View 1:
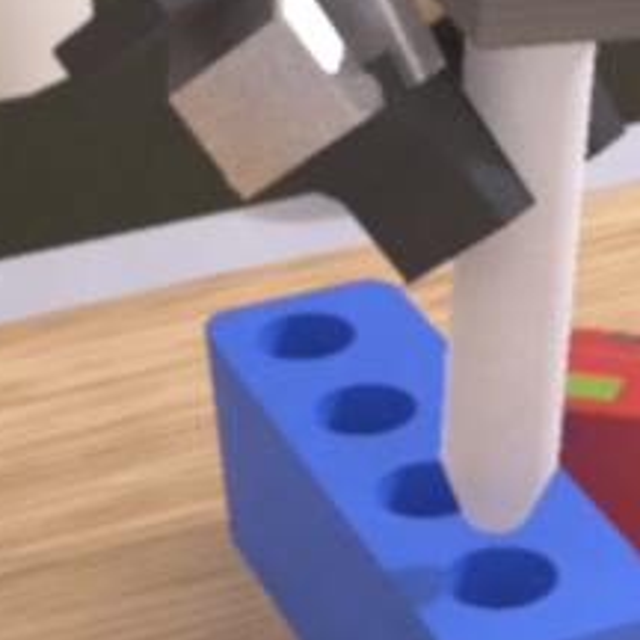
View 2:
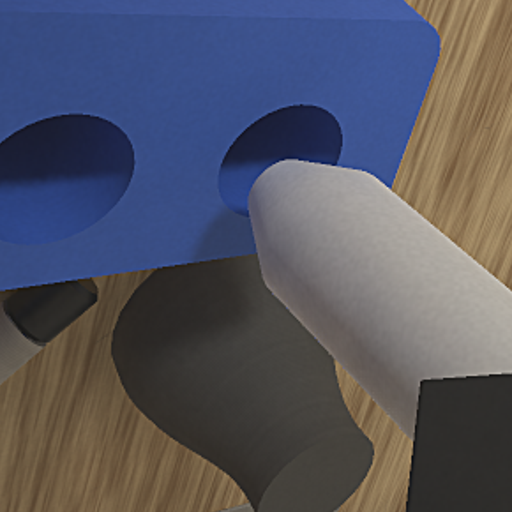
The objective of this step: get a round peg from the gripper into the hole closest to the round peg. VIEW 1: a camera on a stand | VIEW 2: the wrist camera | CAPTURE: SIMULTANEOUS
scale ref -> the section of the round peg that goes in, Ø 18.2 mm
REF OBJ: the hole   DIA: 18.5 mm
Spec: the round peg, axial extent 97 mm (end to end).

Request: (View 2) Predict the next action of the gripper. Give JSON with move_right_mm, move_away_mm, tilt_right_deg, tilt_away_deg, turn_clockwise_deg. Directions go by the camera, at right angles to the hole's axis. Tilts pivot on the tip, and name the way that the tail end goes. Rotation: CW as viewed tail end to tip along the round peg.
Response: {"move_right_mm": 2.6, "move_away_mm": 4.5, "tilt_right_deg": -6, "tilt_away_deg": 2, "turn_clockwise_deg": 0}
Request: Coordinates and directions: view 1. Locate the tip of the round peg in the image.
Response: (494, 516)
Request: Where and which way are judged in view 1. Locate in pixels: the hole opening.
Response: (500, 577)
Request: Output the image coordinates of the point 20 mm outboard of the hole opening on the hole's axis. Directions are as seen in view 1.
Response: (494, 468)
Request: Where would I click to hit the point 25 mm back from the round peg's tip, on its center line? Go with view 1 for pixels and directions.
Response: (504, 379)
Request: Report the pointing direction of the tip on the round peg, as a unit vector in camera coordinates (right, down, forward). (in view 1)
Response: [-0.10, 0.80, 0.59]
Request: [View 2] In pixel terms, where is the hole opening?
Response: (282, 162)
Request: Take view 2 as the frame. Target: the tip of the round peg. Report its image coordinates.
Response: (280, 191)
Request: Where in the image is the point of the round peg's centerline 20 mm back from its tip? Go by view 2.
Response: (370, 276)
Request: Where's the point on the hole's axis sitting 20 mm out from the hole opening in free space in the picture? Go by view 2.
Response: (355, 252)
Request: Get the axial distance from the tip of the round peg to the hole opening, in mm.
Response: 8.2
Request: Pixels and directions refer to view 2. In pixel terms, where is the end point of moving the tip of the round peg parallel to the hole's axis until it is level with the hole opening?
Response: (252, 155)
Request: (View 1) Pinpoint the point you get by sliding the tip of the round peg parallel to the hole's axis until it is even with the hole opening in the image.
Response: (496, 560)
